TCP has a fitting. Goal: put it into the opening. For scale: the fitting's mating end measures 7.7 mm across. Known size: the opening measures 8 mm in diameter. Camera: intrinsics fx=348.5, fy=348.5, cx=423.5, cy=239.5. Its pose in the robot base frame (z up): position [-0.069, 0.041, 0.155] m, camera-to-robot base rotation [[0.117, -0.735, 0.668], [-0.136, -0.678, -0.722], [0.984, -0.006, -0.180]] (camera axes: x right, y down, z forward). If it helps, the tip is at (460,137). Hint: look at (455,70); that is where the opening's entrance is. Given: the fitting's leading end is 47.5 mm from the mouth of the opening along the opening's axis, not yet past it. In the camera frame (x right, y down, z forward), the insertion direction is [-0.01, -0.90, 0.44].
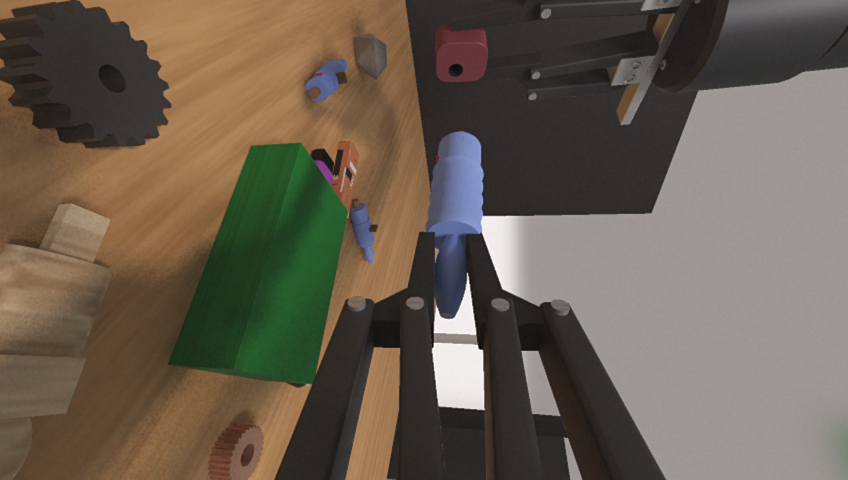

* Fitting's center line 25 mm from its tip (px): (457,174)
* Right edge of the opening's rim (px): (463,69)
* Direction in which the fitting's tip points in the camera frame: [0.11, -0.81, 0.58]
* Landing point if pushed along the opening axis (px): (455,69)
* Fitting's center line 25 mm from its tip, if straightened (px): (463,180)
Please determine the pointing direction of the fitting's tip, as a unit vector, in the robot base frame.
[0.99, 0.12, 0.01]
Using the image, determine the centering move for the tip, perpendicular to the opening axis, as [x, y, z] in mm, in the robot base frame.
[0.2, -0.6, 0.0]
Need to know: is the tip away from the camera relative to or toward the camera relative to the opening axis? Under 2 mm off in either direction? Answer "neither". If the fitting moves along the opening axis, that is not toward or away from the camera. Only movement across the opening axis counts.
neither
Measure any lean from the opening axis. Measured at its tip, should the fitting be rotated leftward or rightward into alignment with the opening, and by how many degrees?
Leftward, 5°
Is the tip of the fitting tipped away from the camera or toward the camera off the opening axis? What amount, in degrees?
10° away
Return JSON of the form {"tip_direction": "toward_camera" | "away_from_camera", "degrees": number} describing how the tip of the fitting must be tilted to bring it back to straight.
{"tip_direction": "toward_camera", "degrees": 10}
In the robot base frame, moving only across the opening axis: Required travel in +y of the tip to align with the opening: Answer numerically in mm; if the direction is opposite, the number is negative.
-1
